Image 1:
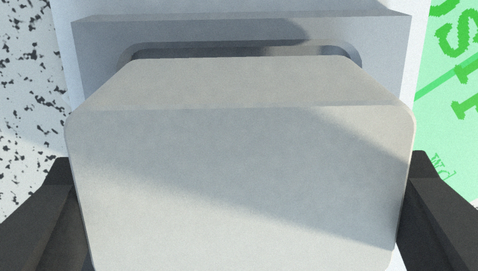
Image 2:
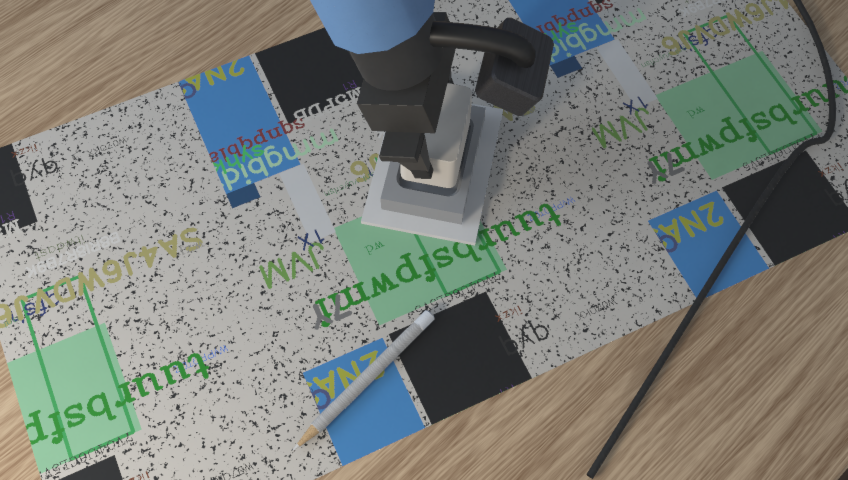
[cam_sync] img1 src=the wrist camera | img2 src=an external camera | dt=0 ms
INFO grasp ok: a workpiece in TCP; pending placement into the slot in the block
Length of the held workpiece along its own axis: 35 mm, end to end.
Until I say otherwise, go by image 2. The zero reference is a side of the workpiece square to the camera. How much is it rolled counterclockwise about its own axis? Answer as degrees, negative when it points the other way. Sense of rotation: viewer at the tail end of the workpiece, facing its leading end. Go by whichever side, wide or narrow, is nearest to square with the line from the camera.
-10.6
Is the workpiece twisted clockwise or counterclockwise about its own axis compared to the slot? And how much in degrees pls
0.0 degrees
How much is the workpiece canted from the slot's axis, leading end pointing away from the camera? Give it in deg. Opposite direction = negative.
0.2
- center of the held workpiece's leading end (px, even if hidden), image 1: (239, 128)
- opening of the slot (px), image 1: (240, 120)
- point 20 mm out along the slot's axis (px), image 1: (240, 153)
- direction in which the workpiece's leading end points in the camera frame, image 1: [-0.01, -0.40, 0.92]
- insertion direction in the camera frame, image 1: [0.00, -0.40, 0.92]
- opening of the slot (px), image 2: (435, 151)
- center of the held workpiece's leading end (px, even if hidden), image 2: (435, 147)
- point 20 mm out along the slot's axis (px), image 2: (436, 136)
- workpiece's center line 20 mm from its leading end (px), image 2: (436, 131)
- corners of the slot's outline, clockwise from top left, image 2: (416, 109), (472, 119), (455, 195), (397, 184)
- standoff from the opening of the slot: 5.5 mm
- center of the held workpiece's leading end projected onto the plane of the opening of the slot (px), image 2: (435, 151)
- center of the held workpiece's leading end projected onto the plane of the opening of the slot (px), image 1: (239, 120)
